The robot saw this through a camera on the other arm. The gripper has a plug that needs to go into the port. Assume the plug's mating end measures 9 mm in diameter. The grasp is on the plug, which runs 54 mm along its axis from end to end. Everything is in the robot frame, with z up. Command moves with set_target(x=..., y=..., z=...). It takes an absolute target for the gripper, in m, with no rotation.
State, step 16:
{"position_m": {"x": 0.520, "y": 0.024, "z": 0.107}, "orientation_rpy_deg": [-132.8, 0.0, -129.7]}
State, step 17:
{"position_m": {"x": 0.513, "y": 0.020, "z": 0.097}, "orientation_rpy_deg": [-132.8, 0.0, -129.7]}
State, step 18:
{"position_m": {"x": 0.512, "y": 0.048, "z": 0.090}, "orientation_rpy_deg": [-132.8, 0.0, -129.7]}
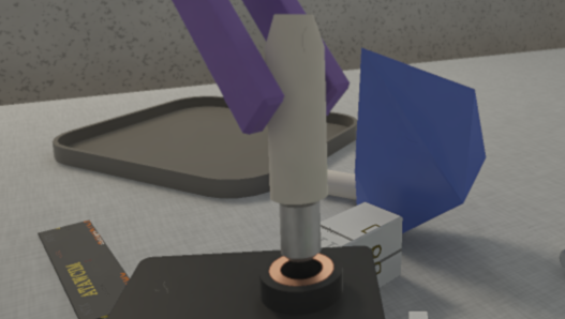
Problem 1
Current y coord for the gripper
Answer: 0.048
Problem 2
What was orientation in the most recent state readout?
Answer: [-132.8, 0.0, -129.7]
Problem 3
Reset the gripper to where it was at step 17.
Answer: set_target(x=0.513, y=0.020, z=0.097)
